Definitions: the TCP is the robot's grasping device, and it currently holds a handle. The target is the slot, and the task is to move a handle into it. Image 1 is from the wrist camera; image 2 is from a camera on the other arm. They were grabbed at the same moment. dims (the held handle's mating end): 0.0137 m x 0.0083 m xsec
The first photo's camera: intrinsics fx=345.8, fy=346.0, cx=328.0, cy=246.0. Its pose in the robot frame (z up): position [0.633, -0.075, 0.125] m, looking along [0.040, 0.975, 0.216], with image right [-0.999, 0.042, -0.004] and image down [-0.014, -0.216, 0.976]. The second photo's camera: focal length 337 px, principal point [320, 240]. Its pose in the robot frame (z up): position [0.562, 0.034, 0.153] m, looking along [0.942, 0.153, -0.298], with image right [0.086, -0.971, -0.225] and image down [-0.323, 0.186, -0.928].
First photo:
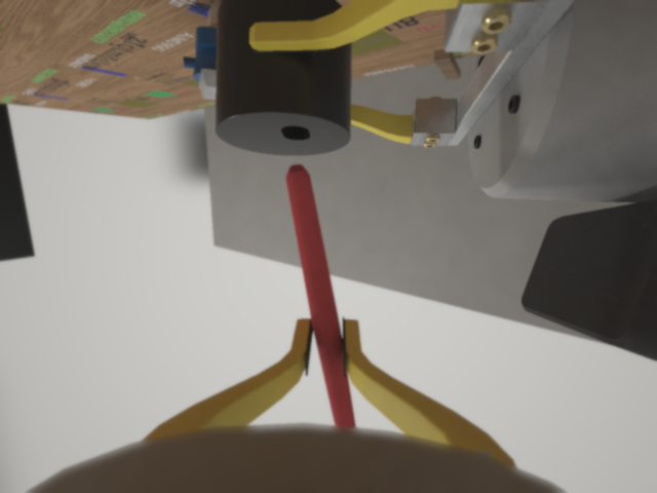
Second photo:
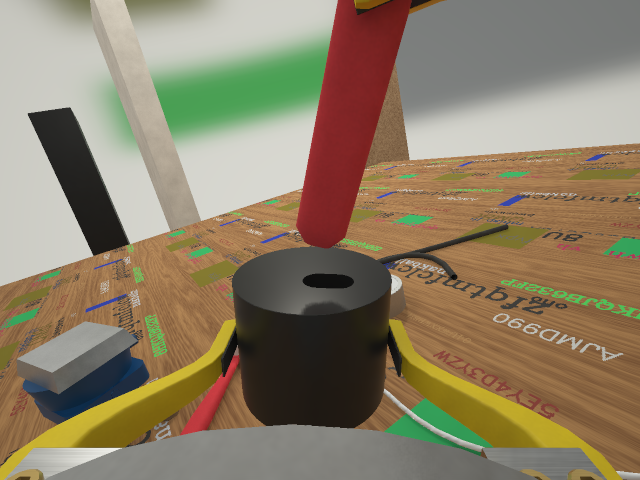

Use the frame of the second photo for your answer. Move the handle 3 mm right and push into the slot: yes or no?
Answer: No. Swing the handle's rear end 12° left and 14° away from the camera, pivoting on its leading end. Then make that move, and push it straight in.
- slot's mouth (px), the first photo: [296, 133]
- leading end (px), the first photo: [296, 169]
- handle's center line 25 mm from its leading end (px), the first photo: [309, 237]
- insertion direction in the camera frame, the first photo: [0.01, -1.00, 0.00]
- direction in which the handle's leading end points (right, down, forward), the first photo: [-0.19, -0.95, 0.23]
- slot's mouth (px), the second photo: [328, 280]
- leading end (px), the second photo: [318, 241]
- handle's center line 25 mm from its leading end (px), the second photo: [338, 154]
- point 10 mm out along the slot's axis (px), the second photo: [328, 247]
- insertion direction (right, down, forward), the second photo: [0.00, 0.95, 0.32]
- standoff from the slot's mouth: 12 mm
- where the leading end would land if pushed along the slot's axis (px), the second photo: [318, 280]
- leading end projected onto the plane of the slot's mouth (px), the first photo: [297, 136]
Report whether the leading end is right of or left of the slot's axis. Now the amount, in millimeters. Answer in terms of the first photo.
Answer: 0 mm
